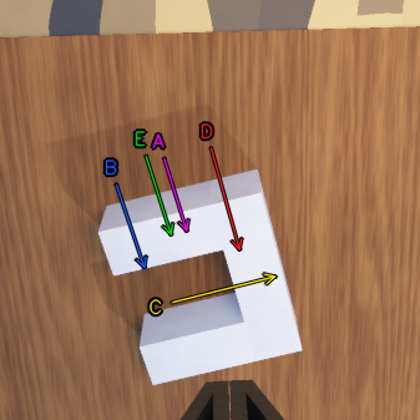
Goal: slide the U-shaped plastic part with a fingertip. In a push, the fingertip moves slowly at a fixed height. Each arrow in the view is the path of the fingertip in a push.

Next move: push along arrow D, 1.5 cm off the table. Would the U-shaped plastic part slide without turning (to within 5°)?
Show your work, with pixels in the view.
The push goes from (211, 147) to (239, 249).
In the view, it goes mostly down.
The center of mass is at (215, 275).
The push's line passes right of the center of mass.
Pushing down, right of the center of mass, turns it clockwise.
Answer: No.
